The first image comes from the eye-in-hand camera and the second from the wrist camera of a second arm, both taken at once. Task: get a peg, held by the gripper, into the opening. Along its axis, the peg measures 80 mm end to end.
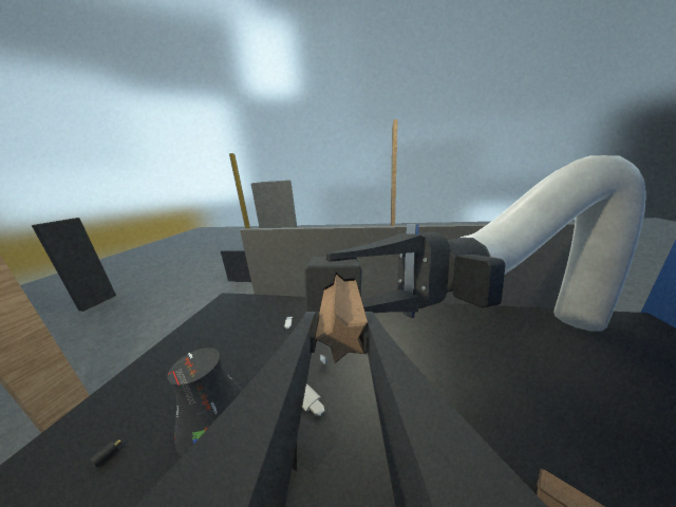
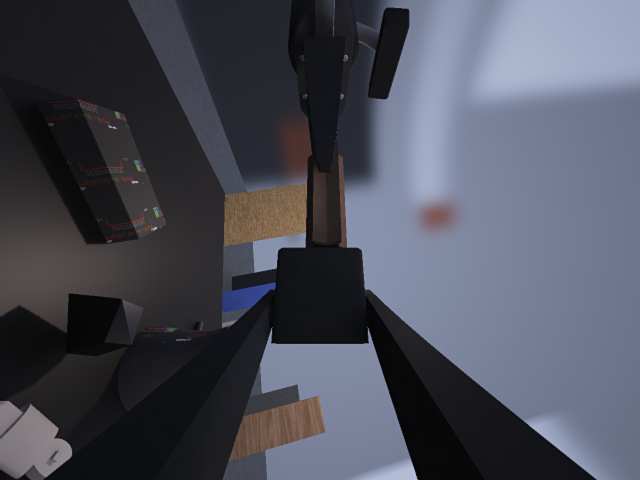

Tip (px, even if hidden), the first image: (341, 290)
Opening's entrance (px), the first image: (341, 288)
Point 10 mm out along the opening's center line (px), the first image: (341, 292)
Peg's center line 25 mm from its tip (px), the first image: (341, 300)
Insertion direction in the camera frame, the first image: [0.00, -0.15, 0.99]
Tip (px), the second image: (326, 248)
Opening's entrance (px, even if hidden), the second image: (326, 255)
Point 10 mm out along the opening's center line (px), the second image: (326, 240)
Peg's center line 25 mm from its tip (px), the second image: (326, 214)
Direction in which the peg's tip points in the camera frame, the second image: [0.00, 0.94, -0.35]
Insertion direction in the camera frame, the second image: [0.00, 0.94, -0.35]
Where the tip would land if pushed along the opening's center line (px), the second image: (326, 255)
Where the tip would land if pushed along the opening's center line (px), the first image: (341, 288)
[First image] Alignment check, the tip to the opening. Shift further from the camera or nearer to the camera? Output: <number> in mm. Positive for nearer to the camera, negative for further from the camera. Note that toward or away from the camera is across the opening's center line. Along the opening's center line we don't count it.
0
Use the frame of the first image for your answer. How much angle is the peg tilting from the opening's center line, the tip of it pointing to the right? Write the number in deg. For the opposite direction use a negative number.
0
